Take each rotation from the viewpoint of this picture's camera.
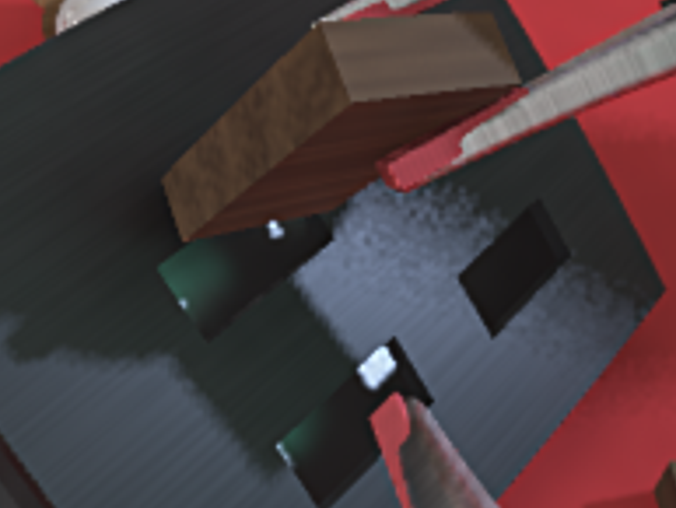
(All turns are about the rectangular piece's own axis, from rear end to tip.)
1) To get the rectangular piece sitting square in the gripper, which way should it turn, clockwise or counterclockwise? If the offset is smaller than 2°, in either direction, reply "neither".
counterclockwise

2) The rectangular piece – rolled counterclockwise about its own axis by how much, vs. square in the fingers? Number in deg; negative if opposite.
-21
